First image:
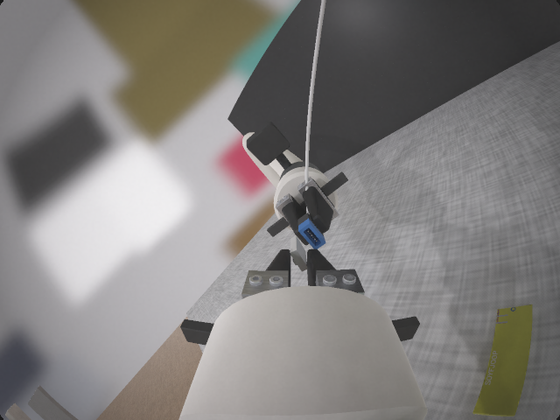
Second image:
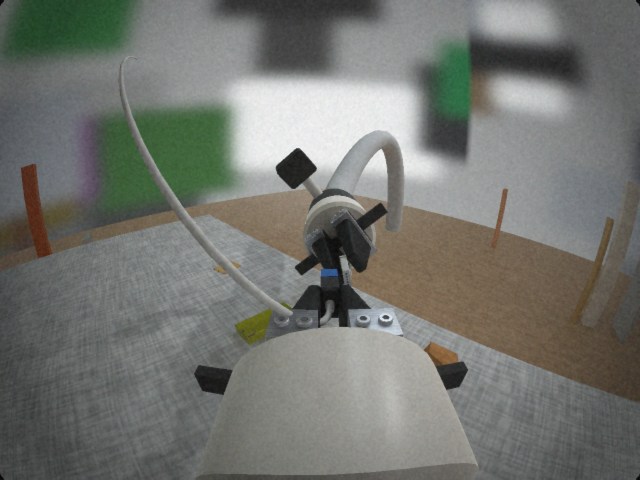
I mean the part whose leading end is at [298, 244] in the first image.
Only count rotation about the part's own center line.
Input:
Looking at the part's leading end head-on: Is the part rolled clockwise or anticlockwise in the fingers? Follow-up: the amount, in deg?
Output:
28.5° clockwise
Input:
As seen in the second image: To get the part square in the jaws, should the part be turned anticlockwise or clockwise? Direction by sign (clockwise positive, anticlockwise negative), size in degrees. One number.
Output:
-28.5
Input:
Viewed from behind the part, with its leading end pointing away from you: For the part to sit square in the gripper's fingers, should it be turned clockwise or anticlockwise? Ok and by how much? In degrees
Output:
28.5° clockwise
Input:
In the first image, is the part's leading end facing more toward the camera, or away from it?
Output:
Away
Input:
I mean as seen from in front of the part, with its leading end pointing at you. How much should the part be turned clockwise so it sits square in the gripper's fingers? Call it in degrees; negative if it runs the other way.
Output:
-28.5
